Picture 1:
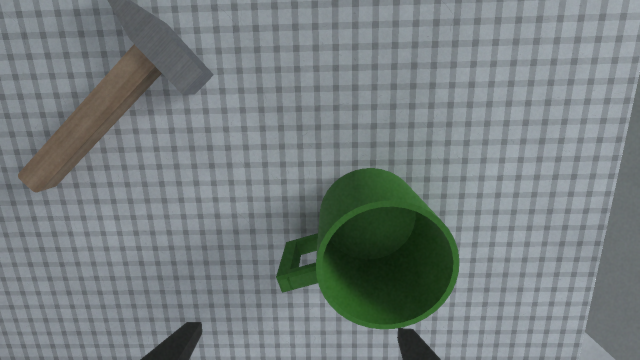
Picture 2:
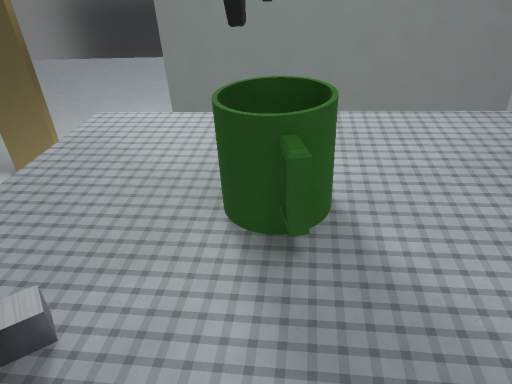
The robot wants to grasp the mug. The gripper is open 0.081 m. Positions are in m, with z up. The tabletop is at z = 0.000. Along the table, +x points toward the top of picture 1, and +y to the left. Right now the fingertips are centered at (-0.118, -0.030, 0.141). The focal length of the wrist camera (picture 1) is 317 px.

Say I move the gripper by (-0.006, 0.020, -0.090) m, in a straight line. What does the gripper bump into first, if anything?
Nothing

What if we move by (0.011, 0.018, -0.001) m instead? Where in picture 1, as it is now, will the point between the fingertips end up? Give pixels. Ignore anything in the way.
(255, 304)

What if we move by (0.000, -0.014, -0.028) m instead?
(333, 290)

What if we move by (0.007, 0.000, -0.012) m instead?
(301, 297)

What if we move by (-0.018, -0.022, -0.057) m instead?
(344, 288)
